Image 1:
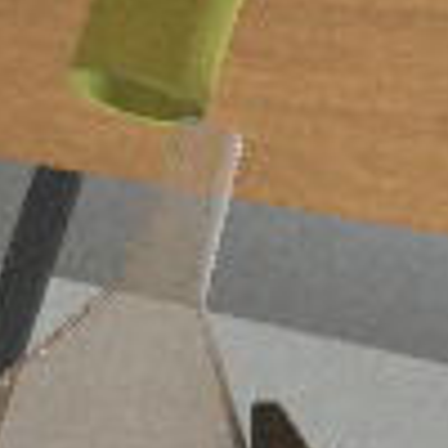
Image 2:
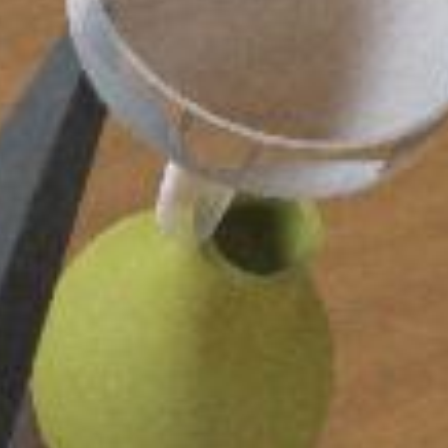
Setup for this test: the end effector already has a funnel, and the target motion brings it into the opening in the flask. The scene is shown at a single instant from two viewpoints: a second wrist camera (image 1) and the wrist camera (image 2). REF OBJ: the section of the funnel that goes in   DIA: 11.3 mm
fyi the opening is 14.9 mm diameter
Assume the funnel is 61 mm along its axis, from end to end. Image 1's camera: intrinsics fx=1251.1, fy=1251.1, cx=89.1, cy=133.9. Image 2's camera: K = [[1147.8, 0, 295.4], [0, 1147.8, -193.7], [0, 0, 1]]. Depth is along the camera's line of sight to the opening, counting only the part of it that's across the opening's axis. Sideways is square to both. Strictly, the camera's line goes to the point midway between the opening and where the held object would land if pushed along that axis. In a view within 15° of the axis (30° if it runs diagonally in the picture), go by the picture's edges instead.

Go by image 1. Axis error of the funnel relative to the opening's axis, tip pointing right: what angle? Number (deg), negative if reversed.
0
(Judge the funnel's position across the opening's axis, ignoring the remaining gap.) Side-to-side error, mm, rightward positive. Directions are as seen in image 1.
11.2 mm
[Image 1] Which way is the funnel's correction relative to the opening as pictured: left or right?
Left
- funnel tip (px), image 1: x=210, y=129
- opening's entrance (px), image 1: x=135, y=98
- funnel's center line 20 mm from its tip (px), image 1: x=168, y=268
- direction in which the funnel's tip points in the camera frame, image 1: [0.30, -0.92, 0.26]
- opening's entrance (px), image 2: x=258, y=225
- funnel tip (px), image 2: x=186, y=216
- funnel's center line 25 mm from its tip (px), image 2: x=223, y=126
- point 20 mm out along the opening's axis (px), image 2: x=293, y=160
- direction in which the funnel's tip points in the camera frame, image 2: [-0.26, 0.71, 0.66]
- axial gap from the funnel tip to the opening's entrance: 1.3 mm
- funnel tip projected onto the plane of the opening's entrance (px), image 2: x=184, y=219
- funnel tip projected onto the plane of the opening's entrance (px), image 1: x=213, y=121
